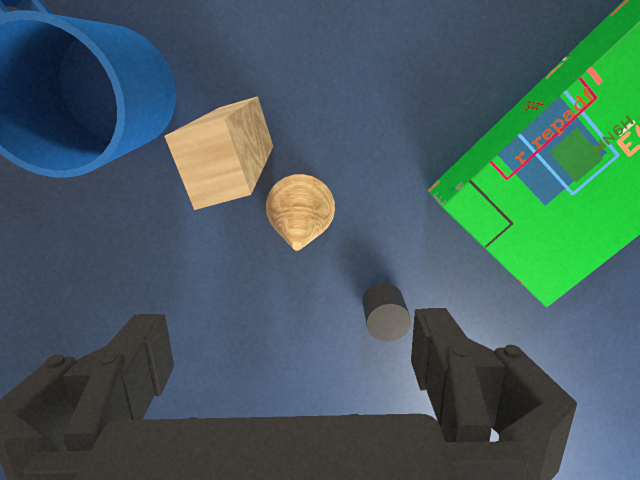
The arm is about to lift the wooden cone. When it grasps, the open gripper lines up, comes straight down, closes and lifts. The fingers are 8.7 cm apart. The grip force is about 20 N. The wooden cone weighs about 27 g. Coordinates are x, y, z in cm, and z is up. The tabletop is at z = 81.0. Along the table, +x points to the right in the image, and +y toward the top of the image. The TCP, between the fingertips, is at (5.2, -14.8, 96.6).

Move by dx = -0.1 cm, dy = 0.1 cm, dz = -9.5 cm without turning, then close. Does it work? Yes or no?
Yes
